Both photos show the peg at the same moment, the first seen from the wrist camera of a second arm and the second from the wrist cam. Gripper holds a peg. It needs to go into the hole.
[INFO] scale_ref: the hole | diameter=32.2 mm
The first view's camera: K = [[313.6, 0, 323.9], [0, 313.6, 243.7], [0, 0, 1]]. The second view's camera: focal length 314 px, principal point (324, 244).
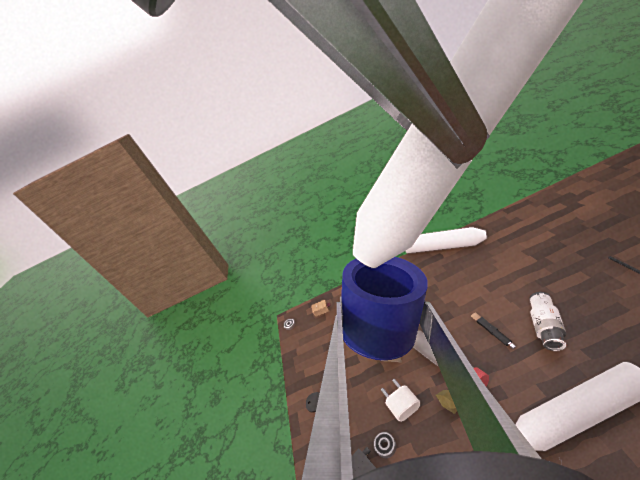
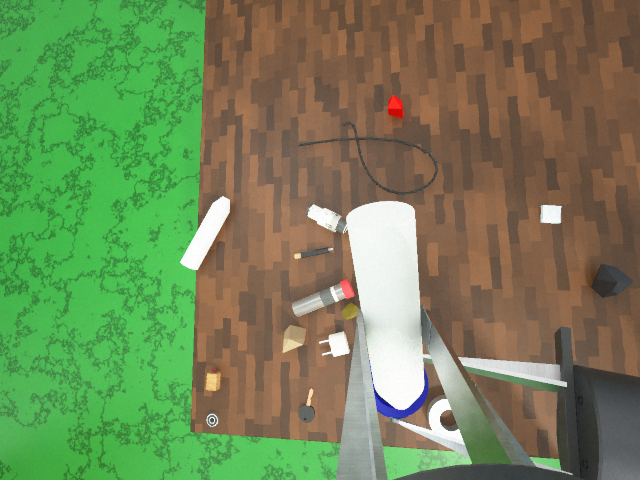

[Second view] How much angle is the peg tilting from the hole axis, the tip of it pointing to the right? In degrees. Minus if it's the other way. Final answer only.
2
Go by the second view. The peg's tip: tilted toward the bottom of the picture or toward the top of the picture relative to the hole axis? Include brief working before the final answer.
Tip at (400, 400)
50 mm back along its center line: (394, 346)
If it were straight, that would be at (404, 392)
The difference has a component of 48.4 px toward the top of the picture
At about 1.89 px/mm, that's 48.4 / 1.89 = 25.6 mm
Its rear end leans asin(25.6 / 50) = 31° that way, so its tip points toward the bottom of the picture
=> Down
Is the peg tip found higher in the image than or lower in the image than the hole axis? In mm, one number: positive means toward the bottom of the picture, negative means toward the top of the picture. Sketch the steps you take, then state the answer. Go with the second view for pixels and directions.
Tip at (400, 400), hole at (395, 380)
Gap along the axis ≈ 14.1 mm
Pushed straight in, it lands at (399, 401)
Its miss has a component of 20.9 px toward the bottom of the picture
Scale that way ≈ 1.53 px/mm
Offset = 20.9 / 1.53 = 13.7 mm
=> 13.7
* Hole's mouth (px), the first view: (384, 276)
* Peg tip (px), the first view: (364, 259)
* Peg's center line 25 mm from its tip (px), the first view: (391, 218)
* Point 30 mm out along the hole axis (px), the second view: (396, 374)
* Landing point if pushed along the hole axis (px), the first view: (362, 281)
